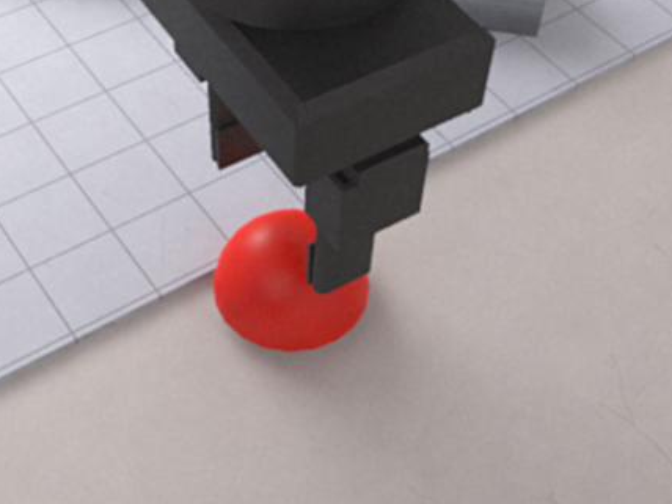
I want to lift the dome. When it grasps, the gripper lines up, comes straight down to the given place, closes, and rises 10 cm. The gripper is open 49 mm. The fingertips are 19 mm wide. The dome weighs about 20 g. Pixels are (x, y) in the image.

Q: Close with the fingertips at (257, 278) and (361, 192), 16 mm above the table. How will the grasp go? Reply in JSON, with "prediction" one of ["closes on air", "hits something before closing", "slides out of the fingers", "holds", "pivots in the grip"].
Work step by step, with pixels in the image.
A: Way in: a finger hits the dome at (263, 275).
Answer: {"prediction": "hits something before closing"}
